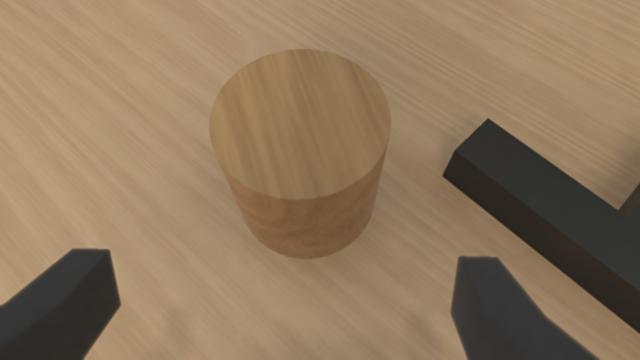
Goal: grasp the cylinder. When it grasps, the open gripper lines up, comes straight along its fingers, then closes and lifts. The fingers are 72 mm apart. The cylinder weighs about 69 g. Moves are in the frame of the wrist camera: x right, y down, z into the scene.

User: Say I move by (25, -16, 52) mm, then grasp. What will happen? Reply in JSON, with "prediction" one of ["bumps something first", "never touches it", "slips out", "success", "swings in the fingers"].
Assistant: {"prediction": "bumps something first"}

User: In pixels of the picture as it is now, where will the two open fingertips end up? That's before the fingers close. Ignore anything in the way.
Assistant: (263, 194) and (483, 198)

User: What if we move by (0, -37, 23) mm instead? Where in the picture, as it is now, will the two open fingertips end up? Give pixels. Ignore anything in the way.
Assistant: (156, 119) and (427, 123)

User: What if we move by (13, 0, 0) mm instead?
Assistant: (178, 278) and (518, 285)
